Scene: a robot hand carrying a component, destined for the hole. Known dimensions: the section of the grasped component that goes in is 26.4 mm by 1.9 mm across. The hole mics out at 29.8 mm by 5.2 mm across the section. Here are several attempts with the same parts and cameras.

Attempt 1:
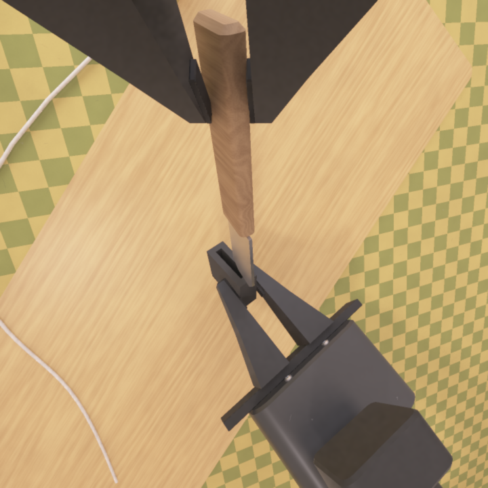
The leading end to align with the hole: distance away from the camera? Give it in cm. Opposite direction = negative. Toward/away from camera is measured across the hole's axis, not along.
1.50
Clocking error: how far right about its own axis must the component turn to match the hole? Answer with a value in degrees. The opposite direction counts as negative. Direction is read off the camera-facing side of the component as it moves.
11
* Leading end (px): [244, 277]

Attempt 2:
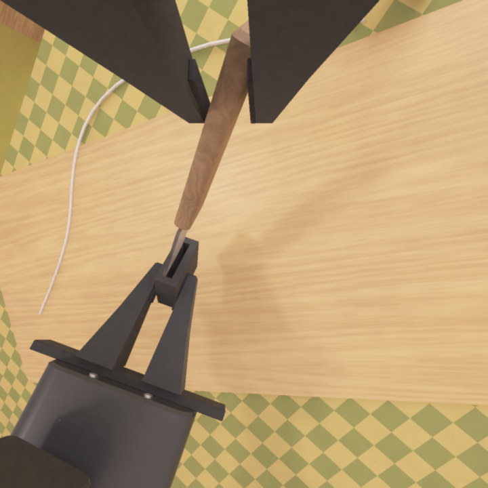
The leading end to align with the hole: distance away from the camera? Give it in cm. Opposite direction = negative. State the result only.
0.57
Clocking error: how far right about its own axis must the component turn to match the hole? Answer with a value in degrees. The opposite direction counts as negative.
-1
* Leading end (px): [170, 266]

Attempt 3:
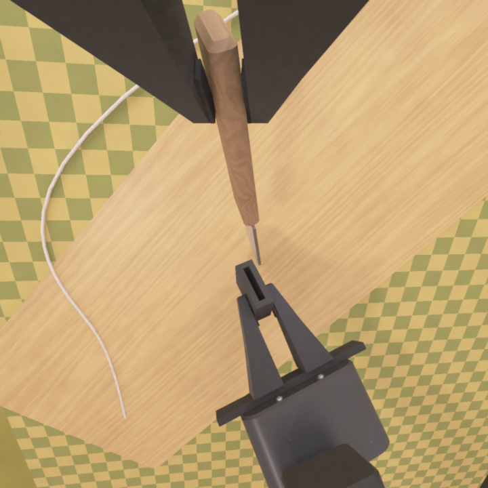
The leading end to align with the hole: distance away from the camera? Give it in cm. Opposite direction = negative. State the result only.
-0.95
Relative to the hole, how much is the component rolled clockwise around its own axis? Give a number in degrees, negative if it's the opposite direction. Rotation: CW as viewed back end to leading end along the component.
7
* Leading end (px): [254, 254]

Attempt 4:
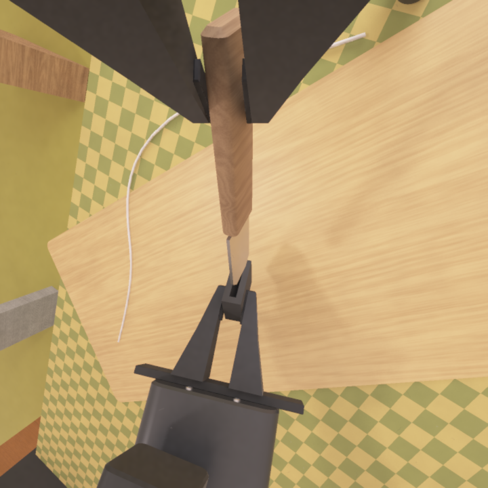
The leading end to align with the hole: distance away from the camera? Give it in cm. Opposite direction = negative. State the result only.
1.20
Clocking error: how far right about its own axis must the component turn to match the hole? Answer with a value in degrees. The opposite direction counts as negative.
10
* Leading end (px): [240, 274]

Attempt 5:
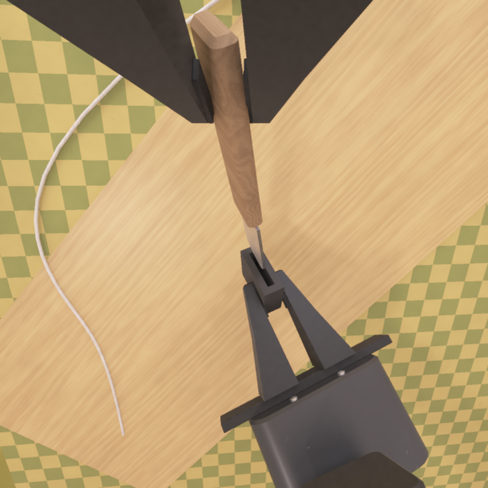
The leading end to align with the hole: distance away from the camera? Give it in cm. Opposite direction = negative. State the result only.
-0.56
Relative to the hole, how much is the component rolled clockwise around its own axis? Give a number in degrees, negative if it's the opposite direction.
1
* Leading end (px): [257, 258]

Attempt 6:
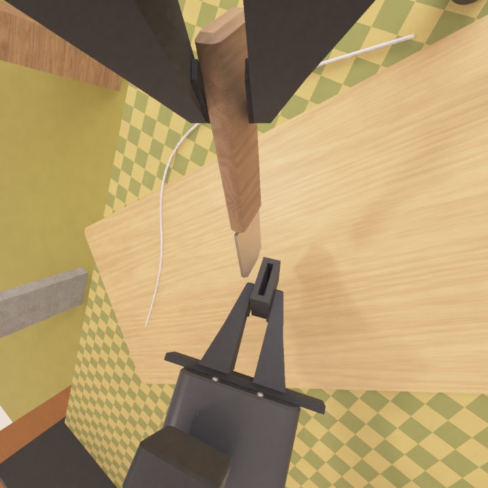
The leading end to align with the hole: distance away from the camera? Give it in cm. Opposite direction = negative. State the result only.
0.91
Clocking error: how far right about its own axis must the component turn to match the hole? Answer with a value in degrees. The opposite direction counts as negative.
9
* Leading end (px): [252, 267]

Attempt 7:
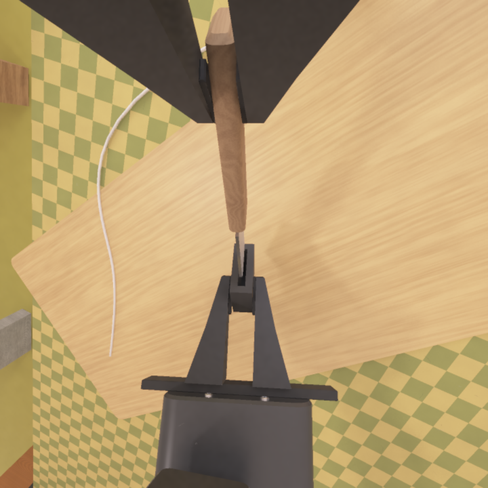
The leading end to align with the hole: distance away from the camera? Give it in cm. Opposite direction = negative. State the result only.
0.00
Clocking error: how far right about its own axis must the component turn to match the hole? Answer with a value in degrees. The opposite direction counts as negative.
0
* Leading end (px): [242, 265]
